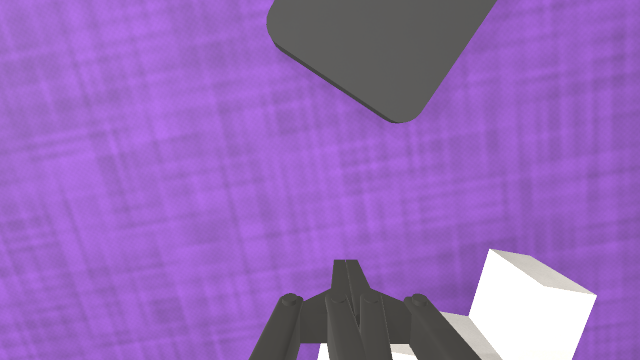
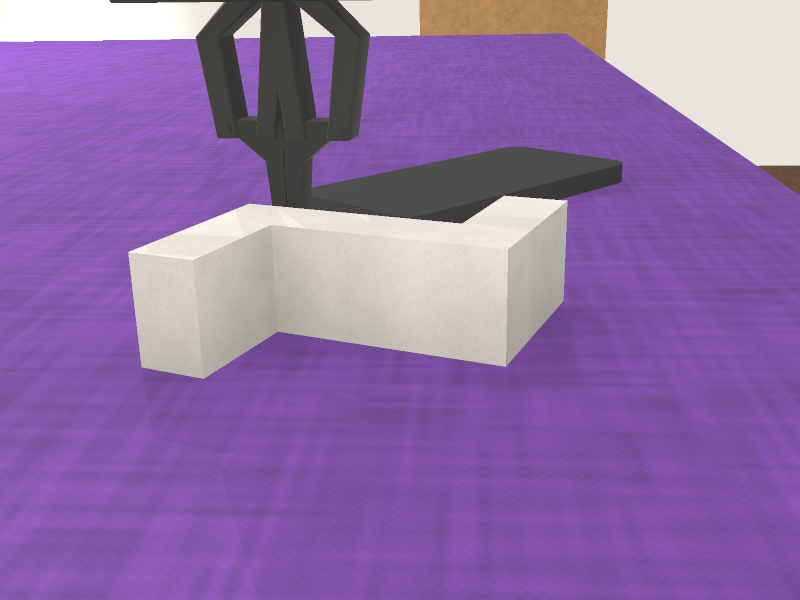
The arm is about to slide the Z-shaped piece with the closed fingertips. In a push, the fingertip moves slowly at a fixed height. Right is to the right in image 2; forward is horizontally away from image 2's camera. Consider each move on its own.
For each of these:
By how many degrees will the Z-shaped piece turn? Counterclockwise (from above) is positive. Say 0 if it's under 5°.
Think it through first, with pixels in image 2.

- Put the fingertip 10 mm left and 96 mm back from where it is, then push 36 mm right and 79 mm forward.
Center of mass: (367, 278)
Path: (218, 309) to (365, 229)
Looking along the push, its line passes 17 mm left of the center of mass.
Pushing on the left turns it clockwise.
Answer: -36

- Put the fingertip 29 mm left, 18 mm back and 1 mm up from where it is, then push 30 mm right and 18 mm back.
Center of mass: (367, 278)
Path: (201, 231) to (281, 244)
The line of the push goes through the center of mass.
That leaves almost no lever to turn it.
Answer: 0
